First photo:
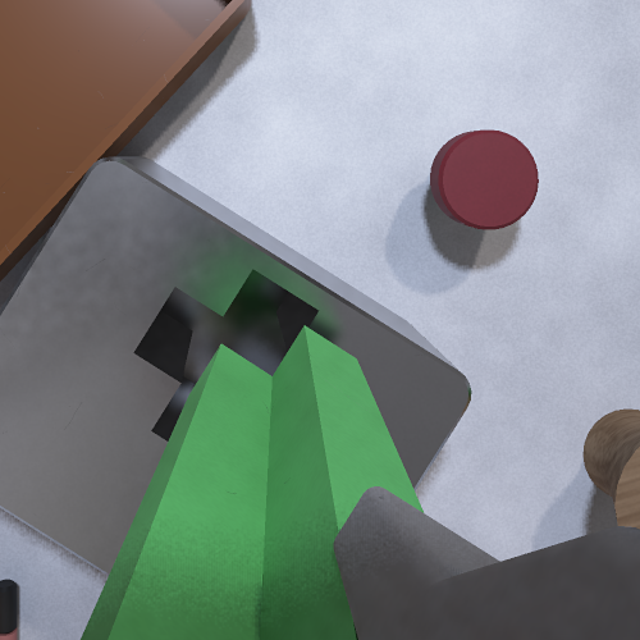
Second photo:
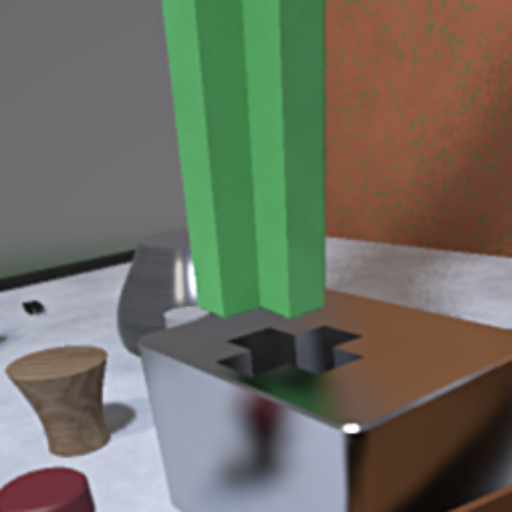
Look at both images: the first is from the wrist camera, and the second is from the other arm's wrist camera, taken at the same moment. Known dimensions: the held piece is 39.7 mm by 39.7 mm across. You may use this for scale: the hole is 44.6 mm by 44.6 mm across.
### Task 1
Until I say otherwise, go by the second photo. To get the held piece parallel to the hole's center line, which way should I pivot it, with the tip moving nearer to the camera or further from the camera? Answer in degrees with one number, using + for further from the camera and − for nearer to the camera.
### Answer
-3

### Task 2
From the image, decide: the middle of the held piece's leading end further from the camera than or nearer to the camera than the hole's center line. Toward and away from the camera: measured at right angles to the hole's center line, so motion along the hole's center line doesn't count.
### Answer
Further

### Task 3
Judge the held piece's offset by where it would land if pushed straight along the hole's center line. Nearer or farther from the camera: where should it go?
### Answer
nearer

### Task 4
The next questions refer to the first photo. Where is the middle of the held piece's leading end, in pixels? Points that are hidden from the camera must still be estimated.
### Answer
(282,417)

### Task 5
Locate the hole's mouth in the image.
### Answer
(235,370)

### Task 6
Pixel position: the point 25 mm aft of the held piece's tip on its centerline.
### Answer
(282,451)

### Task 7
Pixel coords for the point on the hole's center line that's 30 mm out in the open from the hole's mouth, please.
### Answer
(235,407)

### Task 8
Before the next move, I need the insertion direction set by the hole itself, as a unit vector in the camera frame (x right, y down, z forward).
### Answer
[0.00, 0.01, 1.00]

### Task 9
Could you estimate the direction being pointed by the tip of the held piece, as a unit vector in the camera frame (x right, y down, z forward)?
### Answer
[0.05, 0.04, 1.00]

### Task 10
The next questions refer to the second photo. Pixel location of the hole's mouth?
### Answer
(291,348)

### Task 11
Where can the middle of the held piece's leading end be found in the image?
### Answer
(264,300)

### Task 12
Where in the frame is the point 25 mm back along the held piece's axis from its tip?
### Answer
(259,213)

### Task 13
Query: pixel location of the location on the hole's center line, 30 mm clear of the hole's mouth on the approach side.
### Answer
(283,245)

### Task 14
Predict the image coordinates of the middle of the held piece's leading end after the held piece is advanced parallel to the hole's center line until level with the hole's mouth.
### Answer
(267,339)

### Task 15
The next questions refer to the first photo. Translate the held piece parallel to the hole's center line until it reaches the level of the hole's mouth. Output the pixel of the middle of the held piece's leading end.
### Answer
(278,402)
